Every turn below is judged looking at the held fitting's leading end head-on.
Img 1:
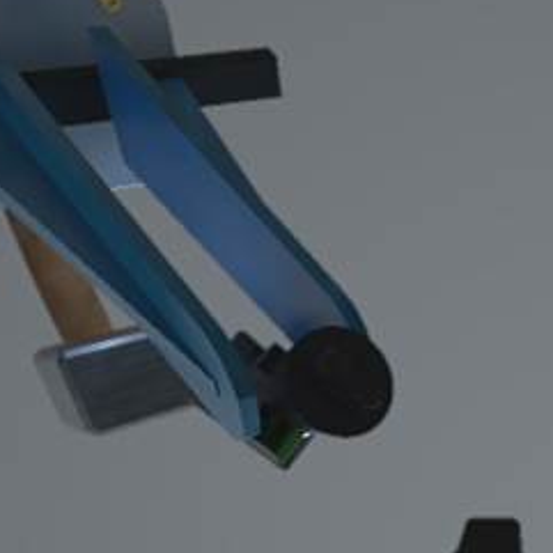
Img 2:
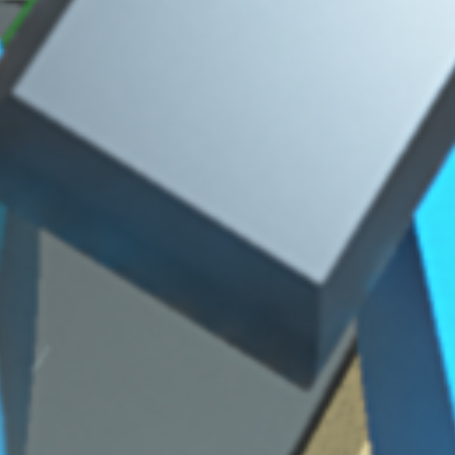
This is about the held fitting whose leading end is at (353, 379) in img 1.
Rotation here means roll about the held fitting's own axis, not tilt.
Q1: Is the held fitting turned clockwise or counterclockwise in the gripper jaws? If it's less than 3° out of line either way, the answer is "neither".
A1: Counterclockwise
